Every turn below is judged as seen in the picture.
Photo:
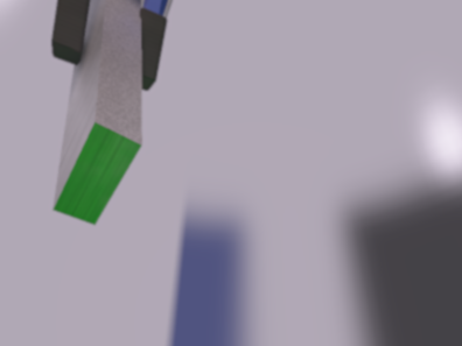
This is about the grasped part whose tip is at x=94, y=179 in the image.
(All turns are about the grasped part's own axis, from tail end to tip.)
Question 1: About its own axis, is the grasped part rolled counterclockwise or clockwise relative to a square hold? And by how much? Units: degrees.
11.5° clockwise
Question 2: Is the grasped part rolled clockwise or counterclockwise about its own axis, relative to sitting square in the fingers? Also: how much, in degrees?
11.5° clockwise
